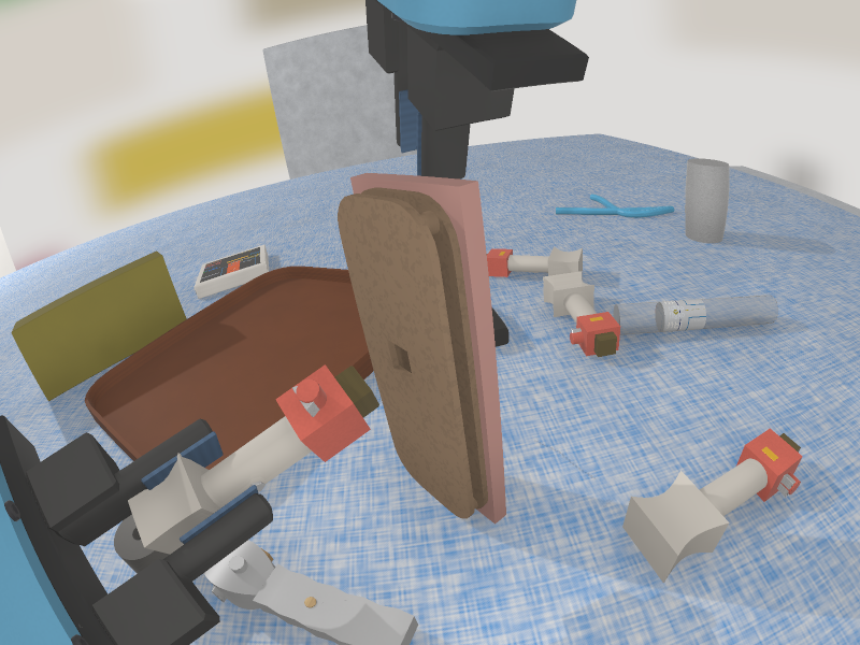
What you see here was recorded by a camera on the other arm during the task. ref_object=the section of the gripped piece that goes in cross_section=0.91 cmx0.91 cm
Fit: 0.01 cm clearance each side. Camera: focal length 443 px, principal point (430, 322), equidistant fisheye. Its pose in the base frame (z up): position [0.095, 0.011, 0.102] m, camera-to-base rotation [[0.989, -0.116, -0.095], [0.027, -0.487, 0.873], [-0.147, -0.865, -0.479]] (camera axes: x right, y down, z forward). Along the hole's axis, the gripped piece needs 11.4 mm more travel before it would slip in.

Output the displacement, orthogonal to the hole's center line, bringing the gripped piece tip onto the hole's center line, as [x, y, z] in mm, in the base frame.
[-0.6, 0.7, 1.3]
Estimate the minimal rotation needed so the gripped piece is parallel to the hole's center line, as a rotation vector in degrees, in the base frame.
[-9, 11, 7]
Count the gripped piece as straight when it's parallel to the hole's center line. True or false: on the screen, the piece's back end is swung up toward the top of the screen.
False
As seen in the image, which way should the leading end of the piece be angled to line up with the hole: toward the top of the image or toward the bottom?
bottom
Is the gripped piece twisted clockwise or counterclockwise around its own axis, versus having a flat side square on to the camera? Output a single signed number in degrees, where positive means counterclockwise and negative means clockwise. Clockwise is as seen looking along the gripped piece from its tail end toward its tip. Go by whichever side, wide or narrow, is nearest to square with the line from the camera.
29.6
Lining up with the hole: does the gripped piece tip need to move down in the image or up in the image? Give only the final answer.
up
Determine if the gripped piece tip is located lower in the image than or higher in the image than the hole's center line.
lower
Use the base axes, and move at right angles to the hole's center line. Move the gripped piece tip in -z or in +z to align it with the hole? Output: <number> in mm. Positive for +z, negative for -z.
1.3
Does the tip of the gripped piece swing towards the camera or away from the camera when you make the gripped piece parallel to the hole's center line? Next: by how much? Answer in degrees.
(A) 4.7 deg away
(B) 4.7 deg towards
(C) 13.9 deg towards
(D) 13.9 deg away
D
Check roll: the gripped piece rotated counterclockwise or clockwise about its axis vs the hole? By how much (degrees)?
clockwise, 22.3 deg
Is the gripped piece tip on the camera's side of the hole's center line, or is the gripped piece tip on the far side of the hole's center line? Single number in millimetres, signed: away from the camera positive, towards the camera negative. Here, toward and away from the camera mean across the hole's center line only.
0.0
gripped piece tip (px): (366, 385)
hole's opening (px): (399, 360)
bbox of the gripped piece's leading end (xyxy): [352, 365, 379, 404]
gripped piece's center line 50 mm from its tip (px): (209, 496)
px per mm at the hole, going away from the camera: 1.5
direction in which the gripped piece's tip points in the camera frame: [0.79, -0.56, 0.27]
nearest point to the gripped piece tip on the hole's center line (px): (363, 380)
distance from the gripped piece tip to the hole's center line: 1.6 mm
